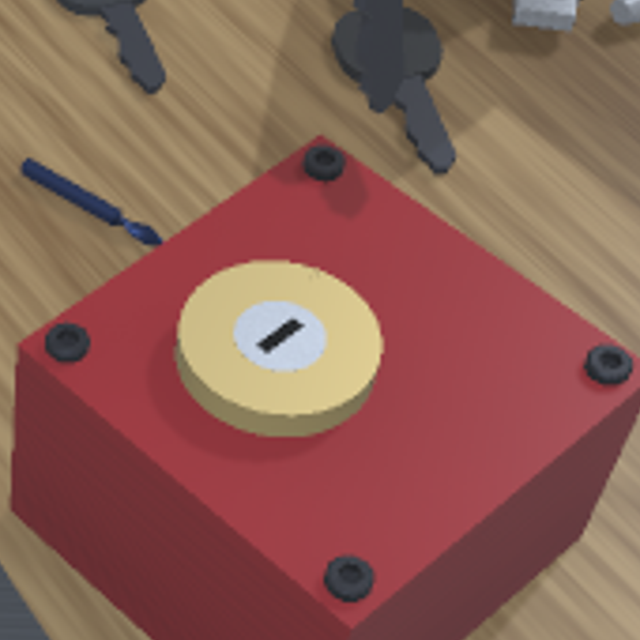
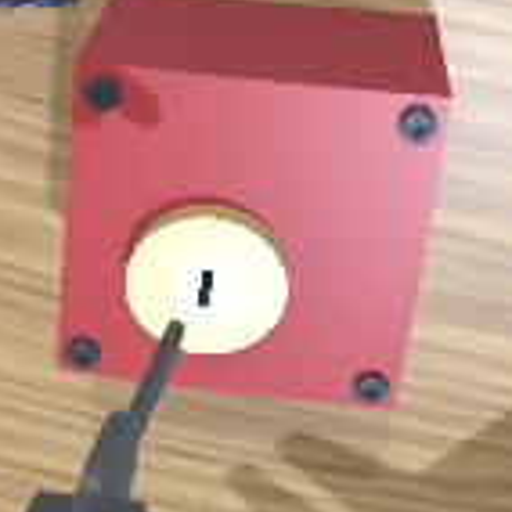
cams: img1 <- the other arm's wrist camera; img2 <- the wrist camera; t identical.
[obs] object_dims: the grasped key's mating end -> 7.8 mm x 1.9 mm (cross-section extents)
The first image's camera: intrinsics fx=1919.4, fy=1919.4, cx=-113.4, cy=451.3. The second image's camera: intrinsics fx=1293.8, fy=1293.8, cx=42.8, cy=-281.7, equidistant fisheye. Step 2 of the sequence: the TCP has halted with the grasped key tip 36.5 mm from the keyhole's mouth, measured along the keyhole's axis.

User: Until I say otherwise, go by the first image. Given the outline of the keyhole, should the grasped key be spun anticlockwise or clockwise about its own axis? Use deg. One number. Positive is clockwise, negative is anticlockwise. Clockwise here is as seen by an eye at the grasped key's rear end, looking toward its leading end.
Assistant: 0
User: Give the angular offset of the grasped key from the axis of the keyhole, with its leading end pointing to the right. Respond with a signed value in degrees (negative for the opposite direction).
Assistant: 11
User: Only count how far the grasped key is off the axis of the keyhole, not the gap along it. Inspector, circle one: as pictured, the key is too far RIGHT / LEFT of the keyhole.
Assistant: Right
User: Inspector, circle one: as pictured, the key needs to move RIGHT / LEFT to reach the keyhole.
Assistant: Left
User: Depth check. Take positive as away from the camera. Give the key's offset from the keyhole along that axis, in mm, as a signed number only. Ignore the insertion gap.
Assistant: +13.1
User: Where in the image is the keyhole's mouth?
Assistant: [280, 335]
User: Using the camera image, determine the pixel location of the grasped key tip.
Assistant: [380, 106]
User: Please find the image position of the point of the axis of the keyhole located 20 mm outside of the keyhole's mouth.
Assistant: [299, 245]
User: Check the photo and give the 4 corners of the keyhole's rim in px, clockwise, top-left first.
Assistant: [255, 345], [293, 317], [304, 326], [266, 354]
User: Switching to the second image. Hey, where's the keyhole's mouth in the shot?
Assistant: [205, 288]
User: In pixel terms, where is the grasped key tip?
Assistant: [179, 326]
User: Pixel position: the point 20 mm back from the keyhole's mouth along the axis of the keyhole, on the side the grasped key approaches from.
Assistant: [192, 345]
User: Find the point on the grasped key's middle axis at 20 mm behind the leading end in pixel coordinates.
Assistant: [141, 410]
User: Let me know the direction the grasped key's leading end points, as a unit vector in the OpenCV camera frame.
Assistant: [0.35, -0.25, 0.90]
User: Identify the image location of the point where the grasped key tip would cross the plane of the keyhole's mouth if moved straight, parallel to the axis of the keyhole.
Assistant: [205, 220]
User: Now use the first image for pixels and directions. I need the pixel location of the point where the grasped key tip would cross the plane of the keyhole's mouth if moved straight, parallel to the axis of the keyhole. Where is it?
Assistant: [337, 281]
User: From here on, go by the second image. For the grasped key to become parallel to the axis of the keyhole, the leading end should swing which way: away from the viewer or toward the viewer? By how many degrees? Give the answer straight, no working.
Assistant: 10 deg away
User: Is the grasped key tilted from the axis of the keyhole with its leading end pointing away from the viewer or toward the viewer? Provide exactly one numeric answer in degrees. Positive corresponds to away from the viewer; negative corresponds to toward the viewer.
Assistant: -10
